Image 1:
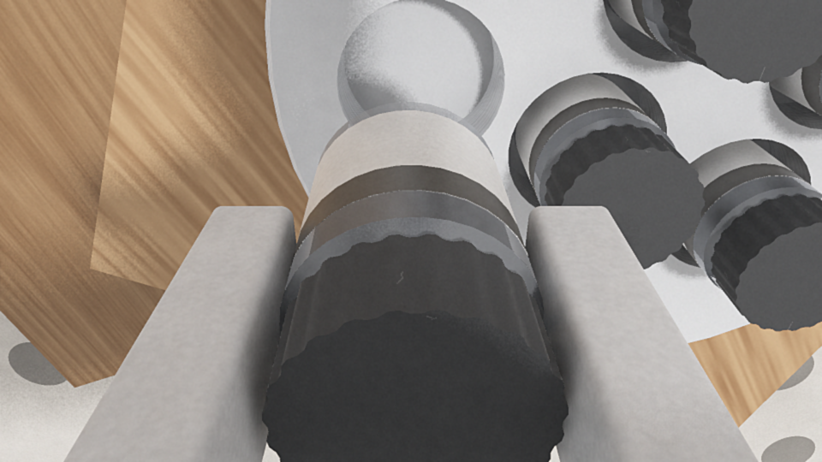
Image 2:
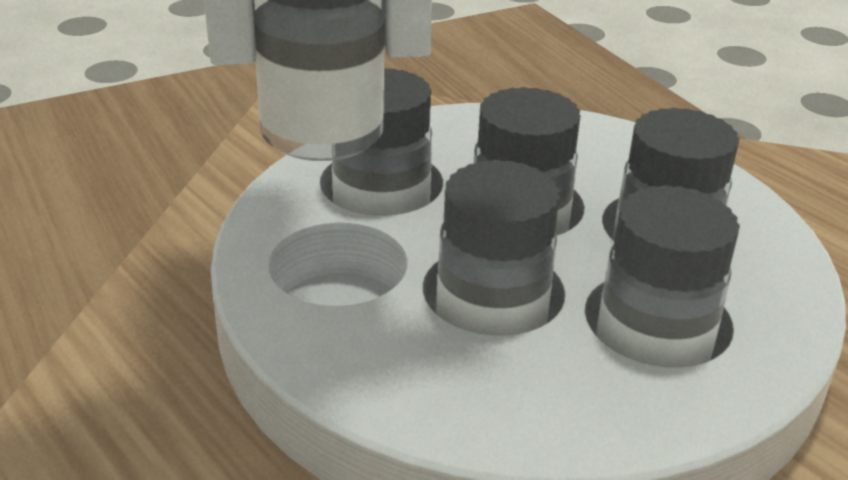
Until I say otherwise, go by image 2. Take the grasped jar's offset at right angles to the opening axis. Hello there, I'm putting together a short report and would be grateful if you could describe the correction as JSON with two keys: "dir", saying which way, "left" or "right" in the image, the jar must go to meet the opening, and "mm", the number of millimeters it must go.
{"dir": "right", "mm": 3.4}
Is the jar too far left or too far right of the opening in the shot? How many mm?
Left, 3.4 mm
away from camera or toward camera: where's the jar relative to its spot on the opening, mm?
toward camera, 3.9 mm
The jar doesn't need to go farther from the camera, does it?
Yes, it does.
